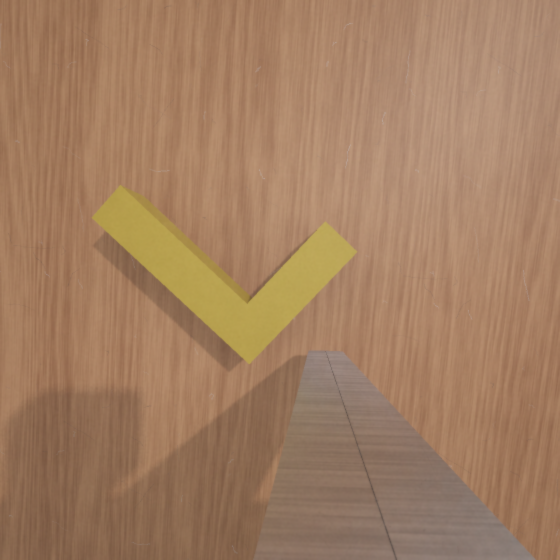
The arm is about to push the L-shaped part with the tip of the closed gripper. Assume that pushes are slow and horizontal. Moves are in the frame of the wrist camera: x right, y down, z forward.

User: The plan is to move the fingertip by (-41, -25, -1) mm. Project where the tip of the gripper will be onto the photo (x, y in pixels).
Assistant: (227, 294)

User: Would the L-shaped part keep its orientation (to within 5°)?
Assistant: No.
